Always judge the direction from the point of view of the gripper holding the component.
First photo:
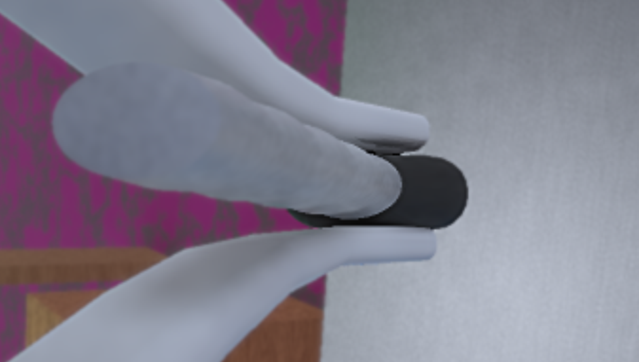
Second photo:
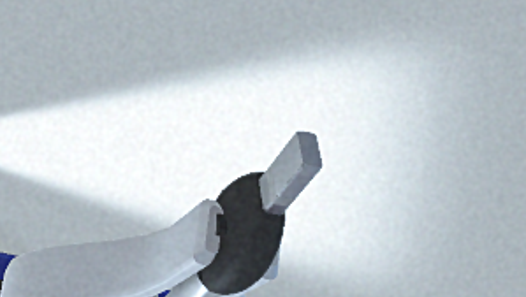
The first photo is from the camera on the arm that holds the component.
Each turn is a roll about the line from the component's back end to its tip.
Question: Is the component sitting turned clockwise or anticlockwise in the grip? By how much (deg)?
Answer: Clockwise, 5°
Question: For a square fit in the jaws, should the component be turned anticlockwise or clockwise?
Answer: Anticlockwise
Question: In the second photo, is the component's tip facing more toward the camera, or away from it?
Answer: Toward
